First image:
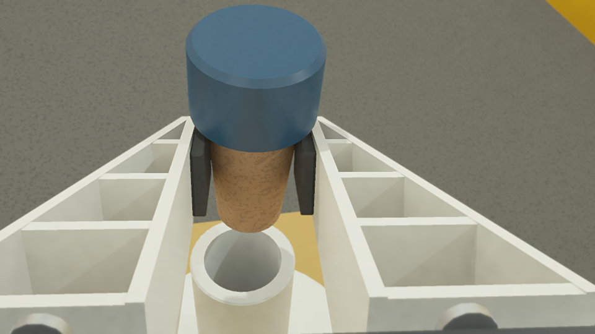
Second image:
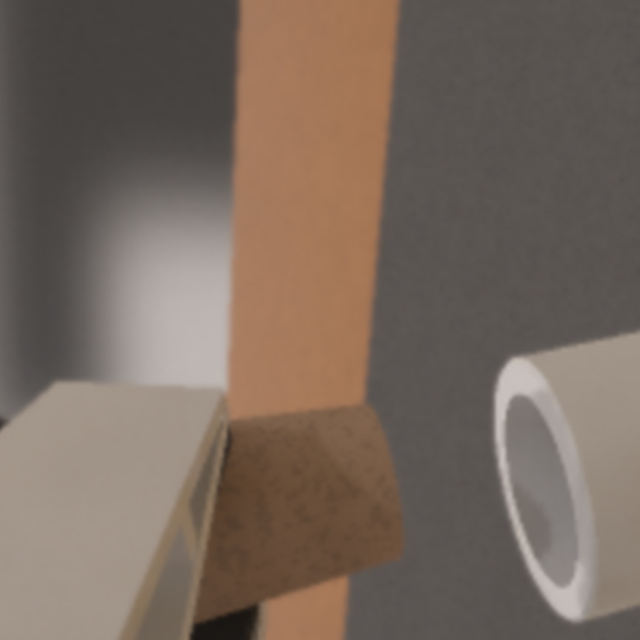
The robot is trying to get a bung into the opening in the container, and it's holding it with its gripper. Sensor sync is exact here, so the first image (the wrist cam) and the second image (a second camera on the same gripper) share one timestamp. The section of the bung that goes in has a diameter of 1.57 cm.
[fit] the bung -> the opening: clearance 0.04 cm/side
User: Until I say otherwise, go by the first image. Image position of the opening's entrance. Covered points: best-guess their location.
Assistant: (242, 258)
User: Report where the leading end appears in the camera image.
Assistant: (249, 207)
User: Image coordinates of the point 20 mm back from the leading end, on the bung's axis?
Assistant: (252, 136)
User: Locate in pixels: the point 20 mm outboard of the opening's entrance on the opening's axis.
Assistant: (242, 197)
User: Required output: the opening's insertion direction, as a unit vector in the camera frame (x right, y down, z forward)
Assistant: [-0.06, 0.70, 0.71]
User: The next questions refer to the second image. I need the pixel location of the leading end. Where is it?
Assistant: (381, 481)
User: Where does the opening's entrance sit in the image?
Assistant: (538, 490)
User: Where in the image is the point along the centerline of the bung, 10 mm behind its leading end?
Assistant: (256, 508)
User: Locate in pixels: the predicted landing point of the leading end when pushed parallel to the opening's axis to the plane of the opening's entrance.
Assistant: (522, 448)
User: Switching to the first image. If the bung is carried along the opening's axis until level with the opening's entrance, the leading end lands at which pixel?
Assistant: (249, 243)
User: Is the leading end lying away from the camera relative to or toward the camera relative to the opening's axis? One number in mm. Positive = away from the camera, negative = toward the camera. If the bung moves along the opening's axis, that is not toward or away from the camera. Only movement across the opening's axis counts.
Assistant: 3.9
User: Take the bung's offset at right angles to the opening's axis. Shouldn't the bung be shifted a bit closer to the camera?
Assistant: Yes
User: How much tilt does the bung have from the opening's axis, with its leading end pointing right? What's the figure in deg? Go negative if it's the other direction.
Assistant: -1.5
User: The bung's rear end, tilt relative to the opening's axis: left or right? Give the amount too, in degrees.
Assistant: 1.5° right
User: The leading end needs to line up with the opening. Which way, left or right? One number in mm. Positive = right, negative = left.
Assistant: -1.3
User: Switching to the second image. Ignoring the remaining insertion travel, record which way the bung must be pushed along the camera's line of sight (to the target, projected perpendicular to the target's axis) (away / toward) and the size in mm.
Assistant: Toward, 1.6 mm
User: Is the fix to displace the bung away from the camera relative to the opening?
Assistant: No
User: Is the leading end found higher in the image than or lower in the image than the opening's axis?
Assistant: Higher
